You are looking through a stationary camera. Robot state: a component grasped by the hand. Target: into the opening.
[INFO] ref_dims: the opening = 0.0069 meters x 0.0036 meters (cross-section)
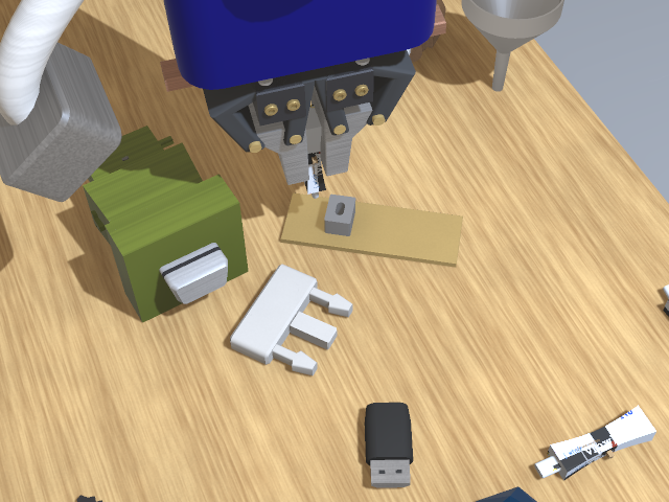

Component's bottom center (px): x=314, y=193
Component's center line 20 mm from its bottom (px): x=312, y=162
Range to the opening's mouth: 43.6 cm
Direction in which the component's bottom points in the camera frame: [0.03, 0.58, 0.82]
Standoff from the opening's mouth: 10.1 mm
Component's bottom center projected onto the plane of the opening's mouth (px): x=314, y=208
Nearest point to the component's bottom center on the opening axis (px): x=340, y=193
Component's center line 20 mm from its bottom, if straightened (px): x=313, y=161
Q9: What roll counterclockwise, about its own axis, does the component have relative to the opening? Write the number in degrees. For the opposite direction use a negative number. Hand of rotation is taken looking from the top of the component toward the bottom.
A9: 25
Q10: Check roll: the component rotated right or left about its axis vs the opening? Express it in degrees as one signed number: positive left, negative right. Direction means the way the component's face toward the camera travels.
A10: -25
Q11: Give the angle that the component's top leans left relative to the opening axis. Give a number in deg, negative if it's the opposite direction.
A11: 1
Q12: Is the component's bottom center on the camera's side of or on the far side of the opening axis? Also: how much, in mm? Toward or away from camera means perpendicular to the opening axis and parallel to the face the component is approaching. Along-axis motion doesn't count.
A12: 0.5 mm to the far side
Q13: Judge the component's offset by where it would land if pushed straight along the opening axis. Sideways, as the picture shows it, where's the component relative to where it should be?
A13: Too far left
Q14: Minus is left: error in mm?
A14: -10.7 mm
